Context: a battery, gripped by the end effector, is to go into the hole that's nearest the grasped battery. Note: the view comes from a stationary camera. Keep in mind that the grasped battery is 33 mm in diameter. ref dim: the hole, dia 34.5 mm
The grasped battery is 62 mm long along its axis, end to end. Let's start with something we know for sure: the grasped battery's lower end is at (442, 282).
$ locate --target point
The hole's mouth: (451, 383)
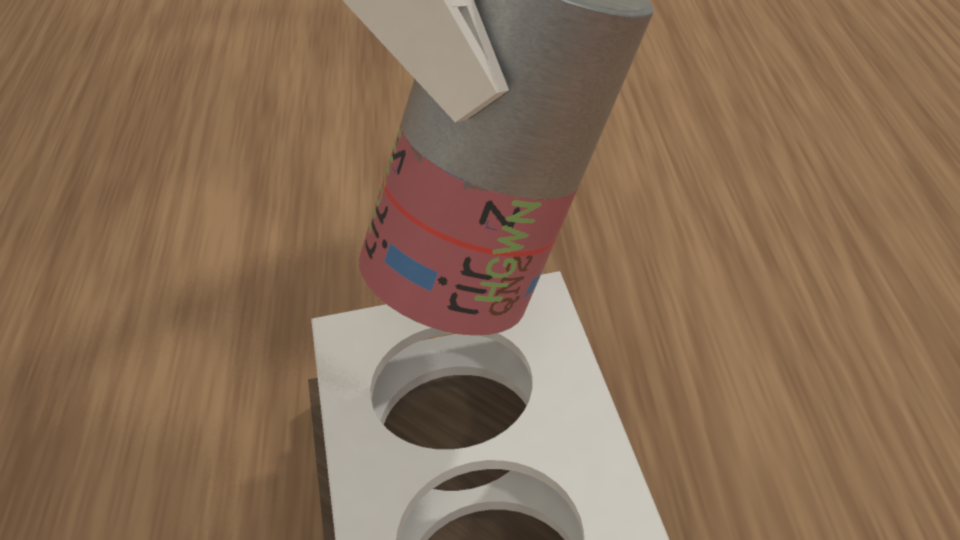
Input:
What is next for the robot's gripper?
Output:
Swing the battery's back end 23° to the left and 9° toward the viewer, pivoting on its lower end. Shift the battery 0.9 mm to the left and 0.8 mm away from the viewer. Then guide it straight in.
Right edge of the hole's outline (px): (531, 372)
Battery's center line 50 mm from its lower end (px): (533, 35)
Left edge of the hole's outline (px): (370, 393)
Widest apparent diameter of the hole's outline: 163 px
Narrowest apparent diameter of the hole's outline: 124 px
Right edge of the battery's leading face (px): (523, 299)
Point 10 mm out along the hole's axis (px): (447, 351)
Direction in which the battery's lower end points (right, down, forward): [-0.32, 0.81, 0.49]
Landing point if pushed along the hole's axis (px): (455, 385)
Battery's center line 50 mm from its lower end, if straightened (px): (414, 46)
